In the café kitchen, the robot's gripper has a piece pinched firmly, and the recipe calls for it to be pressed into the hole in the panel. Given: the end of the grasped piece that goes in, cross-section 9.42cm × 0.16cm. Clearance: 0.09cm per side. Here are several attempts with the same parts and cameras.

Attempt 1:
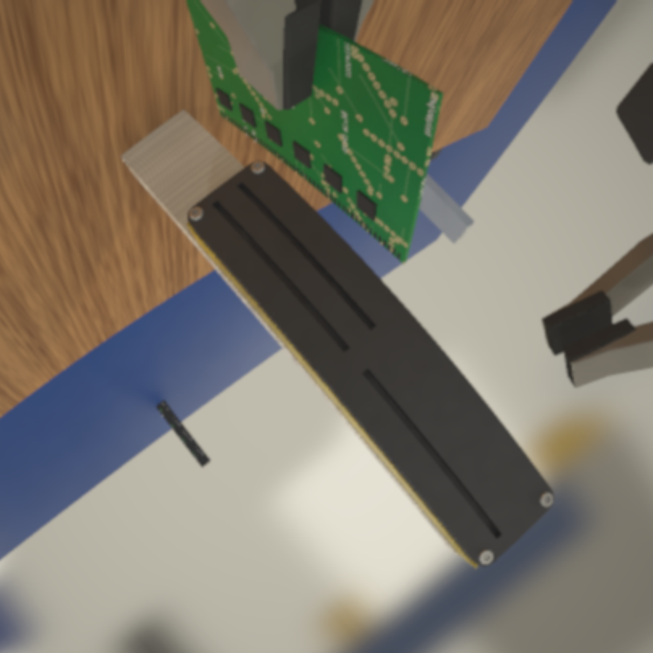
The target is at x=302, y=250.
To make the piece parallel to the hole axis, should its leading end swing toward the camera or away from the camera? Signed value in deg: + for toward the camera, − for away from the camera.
-9
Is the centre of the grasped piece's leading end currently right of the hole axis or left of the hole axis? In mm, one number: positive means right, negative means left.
+2.5
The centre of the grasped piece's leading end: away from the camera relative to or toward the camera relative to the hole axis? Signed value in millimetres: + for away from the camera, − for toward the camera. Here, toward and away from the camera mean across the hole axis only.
+2.2
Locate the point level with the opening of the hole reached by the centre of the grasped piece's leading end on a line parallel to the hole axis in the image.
x=308, y=245
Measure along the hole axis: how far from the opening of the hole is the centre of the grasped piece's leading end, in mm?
60.8 mm

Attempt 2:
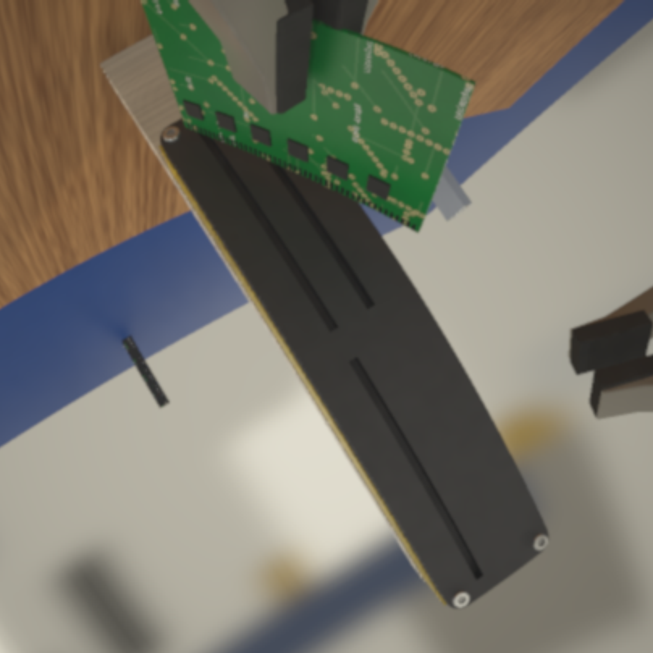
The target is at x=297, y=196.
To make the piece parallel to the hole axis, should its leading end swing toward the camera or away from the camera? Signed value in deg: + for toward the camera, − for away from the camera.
-11
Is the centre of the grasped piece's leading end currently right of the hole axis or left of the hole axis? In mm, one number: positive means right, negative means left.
-1.6
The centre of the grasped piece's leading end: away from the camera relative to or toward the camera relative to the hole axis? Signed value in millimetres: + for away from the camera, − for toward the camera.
+5.3
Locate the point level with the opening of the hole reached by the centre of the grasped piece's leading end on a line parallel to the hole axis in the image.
x=293, y=182
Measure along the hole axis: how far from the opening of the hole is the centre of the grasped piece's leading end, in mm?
10.5 mm

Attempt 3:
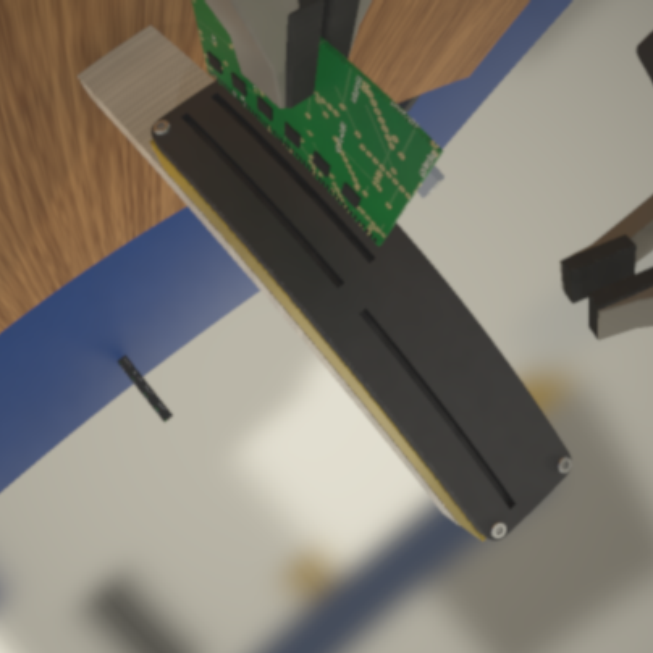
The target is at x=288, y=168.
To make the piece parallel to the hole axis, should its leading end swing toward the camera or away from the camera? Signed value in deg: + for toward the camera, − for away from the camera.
0
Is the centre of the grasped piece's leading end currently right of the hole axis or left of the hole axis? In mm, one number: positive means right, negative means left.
0.0
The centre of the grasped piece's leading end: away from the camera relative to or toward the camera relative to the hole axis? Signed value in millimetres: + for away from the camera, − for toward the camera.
0.0
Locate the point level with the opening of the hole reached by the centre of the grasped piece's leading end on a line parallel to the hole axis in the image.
x=288, y=168
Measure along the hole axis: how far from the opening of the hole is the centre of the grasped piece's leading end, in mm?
16.8 mm

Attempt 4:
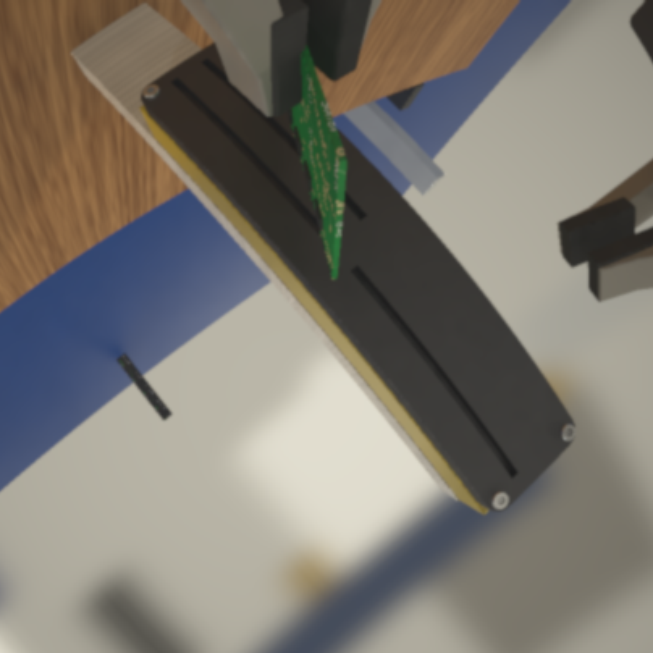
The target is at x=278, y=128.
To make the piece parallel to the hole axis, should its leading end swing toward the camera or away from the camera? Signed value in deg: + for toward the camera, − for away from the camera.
-6
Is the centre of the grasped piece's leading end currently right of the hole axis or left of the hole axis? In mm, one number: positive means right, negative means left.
+8.9
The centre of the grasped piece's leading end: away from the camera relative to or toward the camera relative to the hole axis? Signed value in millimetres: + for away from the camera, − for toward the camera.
-17.8
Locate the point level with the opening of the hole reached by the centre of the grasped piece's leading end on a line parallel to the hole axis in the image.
x=301, y=169
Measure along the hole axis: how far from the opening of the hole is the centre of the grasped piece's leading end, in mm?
9.7 mm

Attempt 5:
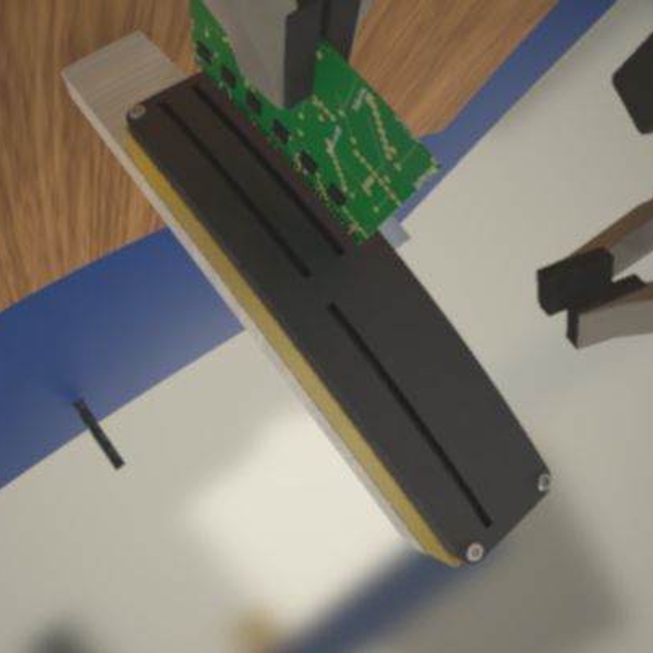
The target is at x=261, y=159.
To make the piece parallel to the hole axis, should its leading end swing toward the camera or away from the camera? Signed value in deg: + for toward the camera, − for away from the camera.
+10
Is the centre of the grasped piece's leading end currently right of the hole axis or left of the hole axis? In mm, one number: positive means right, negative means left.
+3.7
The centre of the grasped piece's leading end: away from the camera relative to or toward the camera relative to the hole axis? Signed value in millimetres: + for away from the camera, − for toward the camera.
-0.6
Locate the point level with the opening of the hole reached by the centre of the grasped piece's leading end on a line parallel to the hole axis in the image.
x=271, y=161
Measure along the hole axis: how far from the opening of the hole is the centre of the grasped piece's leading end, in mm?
12.0 mm

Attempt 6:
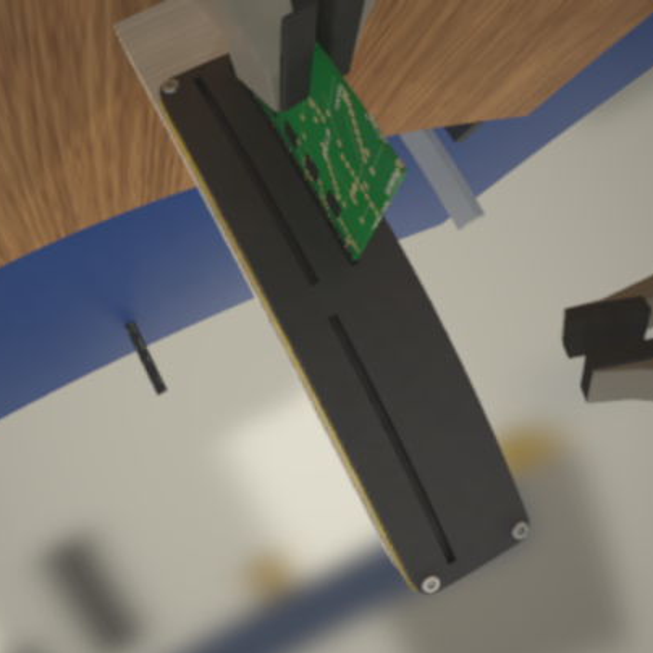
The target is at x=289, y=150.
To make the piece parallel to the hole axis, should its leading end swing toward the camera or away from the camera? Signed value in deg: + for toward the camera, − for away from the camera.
0
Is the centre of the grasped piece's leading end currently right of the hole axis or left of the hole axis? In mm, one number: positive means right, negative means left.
+0.1
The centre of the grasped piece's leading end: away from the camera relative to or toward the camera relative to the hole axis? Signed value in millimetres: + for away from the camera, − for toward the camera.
-0.1
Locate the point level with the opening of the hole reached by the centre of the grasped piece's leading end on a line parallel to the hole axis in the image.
x=289, y=151
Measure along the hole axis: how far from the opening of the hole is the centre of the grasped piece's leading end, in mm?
3.0 mm

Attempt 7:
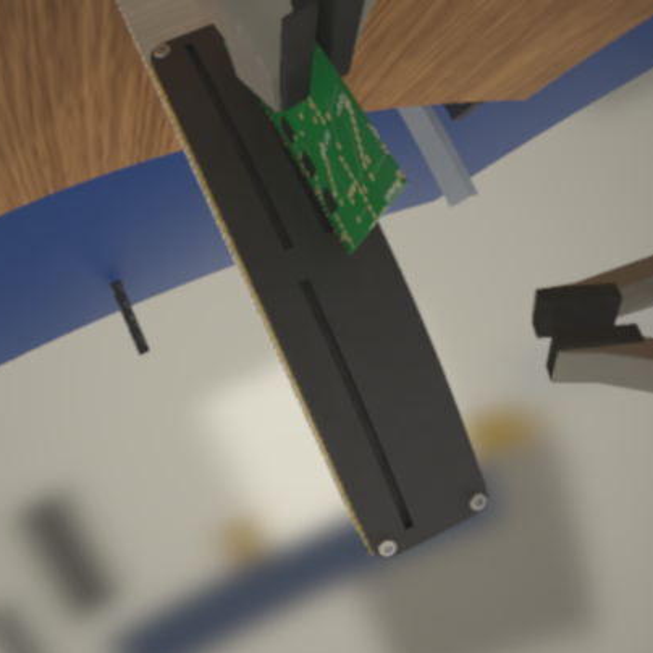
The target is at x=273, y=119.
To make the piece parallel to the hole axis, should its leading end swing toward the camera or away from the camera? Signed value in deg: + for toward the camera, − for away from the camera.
-1
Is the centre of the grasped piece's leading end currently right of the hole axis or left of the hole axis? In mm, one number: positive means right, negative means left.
+4.9
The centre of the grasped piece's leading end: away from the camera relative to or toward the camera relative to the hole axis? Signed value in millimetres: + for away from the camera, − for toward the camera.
-9.9
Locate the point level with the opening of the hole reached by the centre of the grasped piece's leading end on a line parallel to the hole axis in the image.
x=285, y=143
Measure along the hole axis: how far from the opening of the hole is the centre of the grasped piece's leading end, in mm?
2.6 mm

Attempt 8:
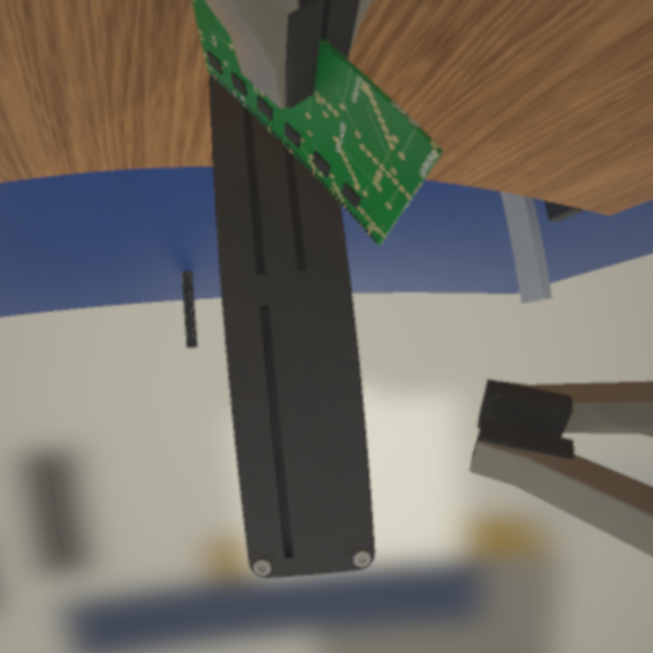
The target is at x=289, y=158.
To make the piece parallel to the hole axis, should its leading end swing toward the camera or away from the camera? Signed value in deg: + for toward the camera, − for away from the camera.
0
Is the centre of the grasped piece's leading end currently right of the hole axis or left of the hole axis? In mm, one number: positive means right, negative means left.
+0.3
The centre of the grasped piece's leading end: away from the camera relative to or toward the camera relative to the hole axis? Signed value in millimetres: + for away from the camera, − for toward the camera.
-8.5
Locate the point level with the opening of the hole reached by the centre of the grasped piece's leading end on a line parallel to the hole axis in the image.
x=291, y=176
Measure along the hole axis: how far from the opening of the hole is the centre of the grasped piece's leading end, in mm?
23.8 mm
